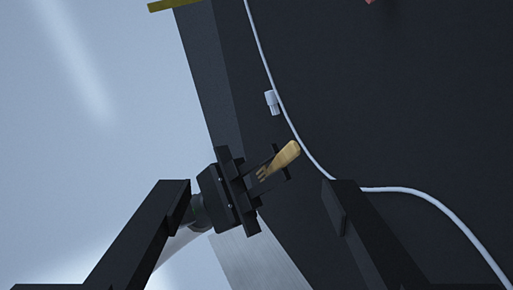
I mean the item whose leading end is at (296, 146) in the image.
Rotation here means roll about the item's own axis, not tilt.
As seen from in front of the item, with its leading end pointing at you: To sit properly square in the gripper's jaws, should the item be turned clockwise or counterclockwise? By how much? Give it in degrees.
Clockwise, 4°
